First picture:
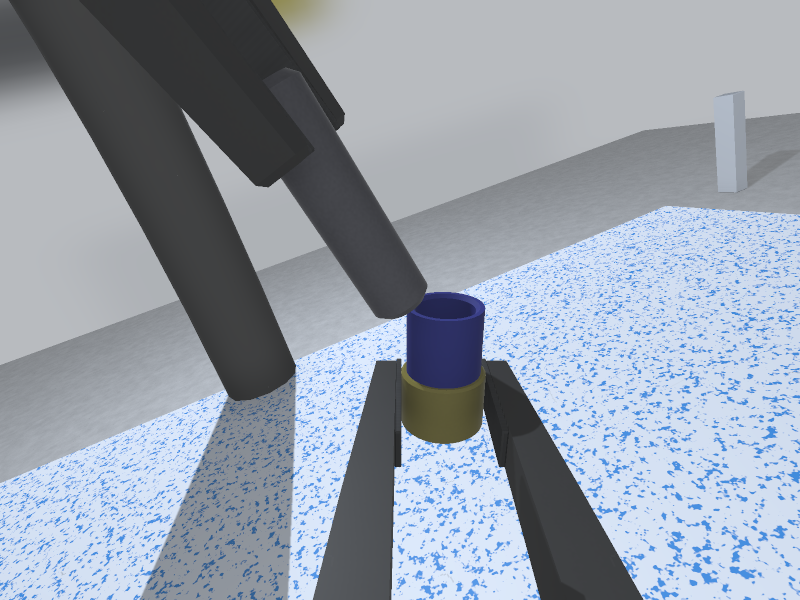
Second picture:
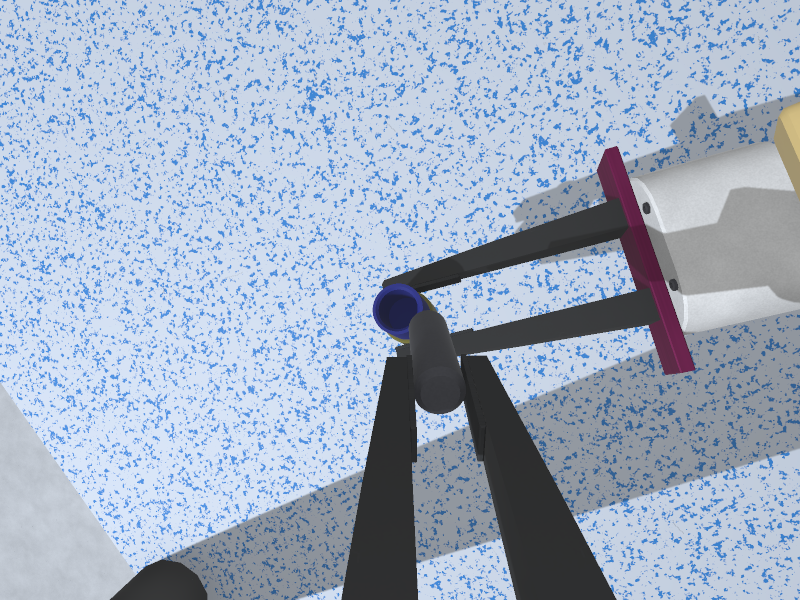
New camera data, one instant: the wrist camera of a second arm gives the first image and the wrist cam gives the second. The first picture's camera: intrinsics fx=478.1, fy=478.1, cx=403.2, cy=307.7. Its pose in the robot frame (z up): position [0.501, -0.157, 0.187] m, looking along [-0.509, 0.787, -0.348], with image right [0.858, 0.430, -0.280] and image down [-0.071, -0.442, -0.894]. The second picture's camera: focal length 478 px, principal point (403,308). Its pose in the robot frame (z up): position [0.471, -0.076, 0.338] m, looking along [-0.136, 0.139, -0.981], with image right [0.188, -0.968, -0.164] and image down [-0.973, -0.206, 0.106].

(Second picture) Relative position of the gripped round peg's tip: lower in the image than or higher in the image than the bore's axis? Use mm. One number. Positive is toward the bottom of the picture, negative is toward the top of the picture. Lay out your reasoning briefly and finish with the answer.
Tip at (427,326), bore at (397,308)
Gap along the axis ≈ 5.0 mm
Pushed straight in, it lands at (429,328)
Its miss has a component of 20.8 px toward the bottom of the picture
Scale that way ≈ 2.33 px/mm
Offset = 20.8 / 2.33 = 8.9 mm
Answer: +8.9

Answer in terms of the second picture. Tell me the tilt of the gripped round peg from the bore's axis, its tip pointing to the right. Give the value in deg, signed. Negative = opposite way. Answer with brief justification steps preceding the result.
Tip at (427,326)
50 mm back along its center line: (437,380)
If it were straight, that would be at (400,305)
The difference has a component of 33.0 px to the right
At about 3.18 px/mm, that's 33.0 / 3.18 = 10.4 mm
Its tail end leans asin(10.4 / 50) = 12° that way, so its tip points to the left
Answer: -12

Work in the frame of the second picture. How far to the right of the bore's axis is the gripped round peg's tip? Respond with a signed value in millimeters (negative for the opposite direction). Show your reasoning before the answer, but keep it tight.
Tip at (427,326), bore at (397,308)
Gap along the axis ≈ 5.0 mm
Pushed straight in, it lands at (429,328)
Its miss has a component of 32.1 px to the right
Scale that way ≈ 2.31 px/mm
Offset = 32.1 / 2.31 = 13.9 mm
Answer: +13.9

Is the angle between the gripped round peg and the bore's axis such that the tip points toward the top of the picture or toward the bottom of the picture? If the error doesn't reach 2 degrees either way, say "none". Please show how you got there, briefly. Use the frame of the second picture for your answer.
Tip at (427,326)
50 mm back along its center line: (437,380)
If it were straight, that would be at (400,305)
The difference has a component of 73.6 px toward the bottom of the picture
At about 3.22 px/mm, that's 73.6 / 3.22 = 22.9 mm
Its tail end leans asin(22.9 / 50) = 27° that way, so its tip points toward the top of the picture
Answer: Up
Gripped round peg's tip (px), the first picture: (404,304)
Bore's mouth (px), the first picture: (445,305)
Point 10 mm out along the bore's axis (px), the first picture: (446,271)
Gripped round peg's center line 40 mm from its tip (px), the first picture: (315,166)
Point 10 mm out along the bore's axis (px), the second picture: (391,304)
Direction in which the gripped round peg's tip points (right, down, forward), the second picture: [-0.02, -0.29, 0.96]
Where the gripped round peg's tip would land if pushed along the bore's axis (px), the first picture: (404,322)
